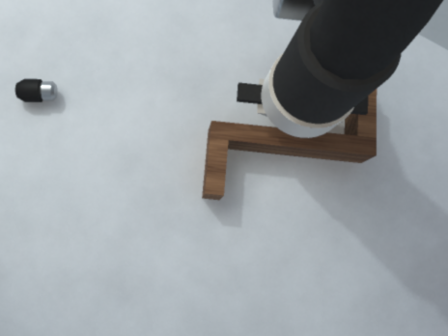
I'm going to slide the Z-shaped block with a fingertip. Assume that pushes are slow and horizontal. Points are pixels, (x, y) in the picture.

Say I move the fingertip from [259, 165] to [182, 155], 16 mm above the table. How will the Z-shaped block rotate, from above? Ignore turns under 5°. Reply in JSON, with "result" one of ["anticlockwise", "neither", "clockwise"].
{"result": "clockwise"}
